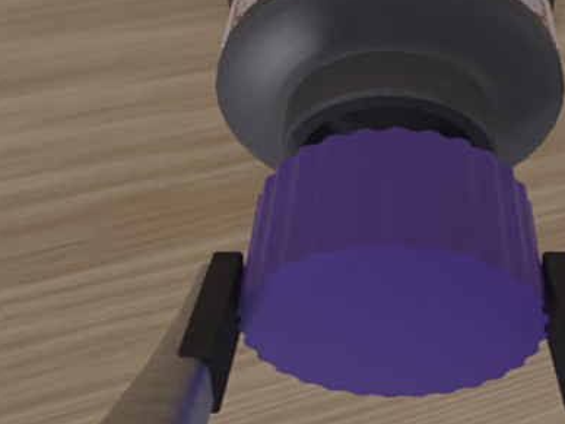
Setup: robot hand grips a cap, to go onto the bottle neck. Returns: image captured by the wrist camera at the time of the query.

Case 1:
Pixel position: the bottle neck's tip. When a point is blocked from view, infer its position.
[389, 164]
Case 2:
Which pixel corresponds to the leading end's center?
[394, 219]
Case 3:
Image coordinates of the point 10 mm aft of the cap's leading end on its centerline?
[393, 273]
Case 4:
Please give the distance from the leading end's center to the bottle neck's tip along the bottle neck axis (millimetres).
10.3
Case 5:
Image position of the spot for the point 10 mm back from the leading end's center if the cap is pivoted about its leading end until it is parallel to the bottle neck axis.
[393, 275]
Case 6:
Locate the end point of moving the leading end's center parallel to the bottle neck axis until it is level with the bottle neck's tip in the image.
[394, 167]
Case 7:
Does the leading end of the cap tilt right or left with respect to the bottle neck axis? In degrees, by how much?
1° right
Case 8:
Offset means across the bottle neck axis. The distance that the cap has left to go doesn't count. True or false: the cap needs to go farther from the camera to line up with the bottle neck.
False
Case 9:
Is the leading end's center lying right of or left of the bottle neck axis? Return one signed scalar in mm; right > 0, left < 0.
1.0
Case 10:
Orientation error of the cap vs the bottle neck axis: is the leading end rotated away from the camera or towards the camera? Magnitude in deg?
4° away
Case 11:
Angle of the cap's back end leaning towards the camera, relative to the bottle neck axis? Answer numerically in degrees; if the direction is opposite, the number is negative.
4
